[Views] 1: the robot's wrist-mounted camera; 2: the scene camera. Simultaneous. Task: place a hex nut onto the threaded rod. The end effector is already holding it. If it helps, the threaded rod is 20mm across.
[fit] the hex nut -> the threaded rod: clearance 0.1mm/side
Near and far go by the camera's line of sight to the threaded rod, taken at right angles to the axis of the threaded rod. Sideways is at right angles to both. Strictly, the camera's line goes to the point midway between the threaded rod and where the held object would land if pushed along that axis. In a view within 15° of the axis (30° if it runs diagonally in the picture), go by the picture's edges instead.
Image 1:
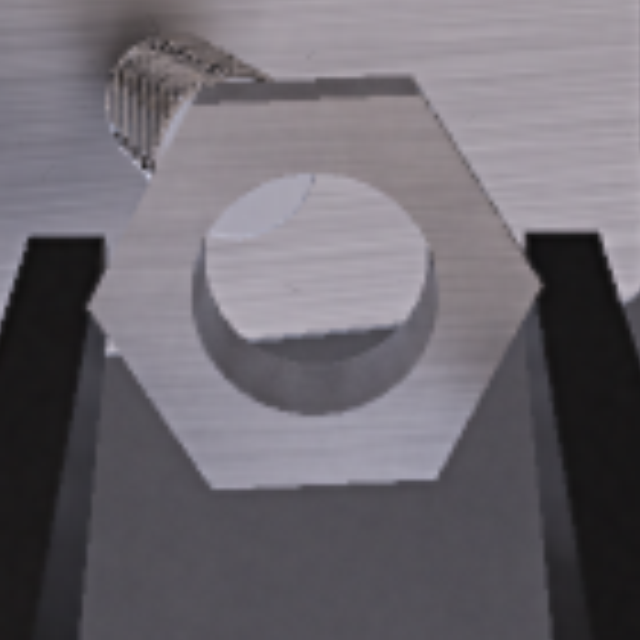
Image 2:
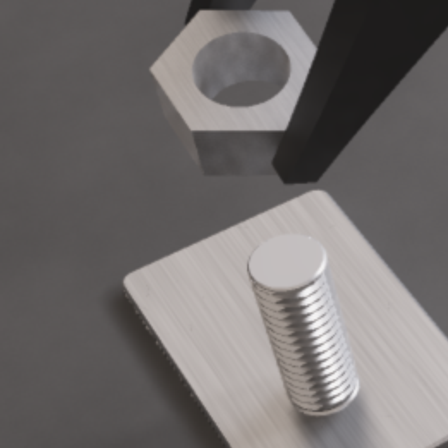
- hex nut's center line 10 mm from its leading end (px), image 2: (246, 89)
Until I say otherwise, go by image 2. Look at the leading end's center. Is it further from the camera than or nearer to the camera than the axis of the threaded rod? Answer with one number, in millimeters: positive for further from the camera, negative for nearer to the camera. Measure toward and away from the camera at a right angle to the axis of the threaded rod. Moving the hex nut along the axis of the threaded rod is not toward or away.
-1
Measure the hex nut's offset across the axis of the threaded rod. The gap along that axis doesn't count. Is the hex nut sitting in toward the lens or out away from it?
in
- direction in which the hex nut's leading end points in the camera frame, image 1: [-0.02, -0.18, 0.98]
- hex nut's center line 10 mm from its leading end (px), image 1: (315, 278)
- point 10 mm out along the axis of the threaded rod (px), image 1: (255, 171)
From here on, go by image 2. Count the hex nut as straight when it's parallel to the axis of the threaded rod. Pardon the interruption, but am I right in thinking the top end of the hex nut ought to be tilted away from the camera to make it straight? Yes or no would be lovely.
Yes
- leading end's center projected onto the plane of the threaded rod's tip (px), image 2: (294, 262)
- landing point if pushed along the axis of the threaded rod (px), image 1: (224, 169)
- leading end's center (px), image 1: (316, 255)
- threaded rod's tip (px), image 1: (239, 157)
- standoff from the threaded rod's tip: 49 mm
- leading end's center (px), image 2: (252, 116)
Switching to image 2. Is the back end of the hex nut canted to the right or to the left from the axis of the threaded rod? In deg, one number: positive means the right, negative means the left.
2
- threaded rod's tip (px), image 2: (286, 260)
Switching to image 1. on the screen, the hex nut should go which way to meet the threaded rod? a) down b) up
b
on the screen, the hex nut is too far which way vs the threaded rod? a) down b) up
a
